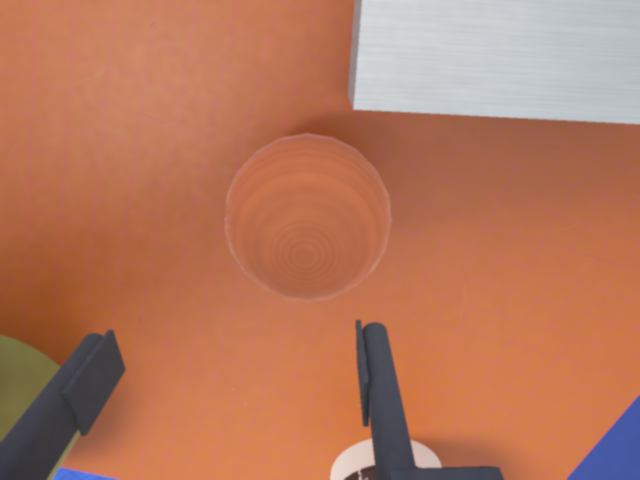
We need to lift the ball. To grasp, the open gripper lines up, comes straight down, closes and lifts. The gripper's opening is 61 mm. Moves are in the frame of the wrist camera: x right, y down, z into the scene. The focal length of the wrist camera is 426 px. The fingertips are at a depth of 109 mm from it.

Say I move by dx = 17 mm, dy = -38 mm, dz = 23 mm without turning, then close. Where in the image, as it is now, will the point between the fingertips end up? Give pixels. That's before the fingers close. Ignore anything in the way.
(304, 206)

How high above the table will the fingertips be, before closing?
33 mm

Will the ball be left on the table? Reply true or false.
false

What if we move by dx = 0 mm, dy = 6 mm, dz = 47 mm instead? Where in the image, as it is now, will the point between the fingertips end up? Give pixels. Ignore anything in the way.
(262, 329)

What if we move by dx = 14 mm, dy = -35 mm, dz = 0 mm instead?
(291, 210)

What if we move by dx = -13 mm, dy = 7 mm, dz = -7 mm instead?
(175, 381)

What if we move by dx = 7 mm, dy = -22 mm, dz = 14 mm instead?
(271, 257)
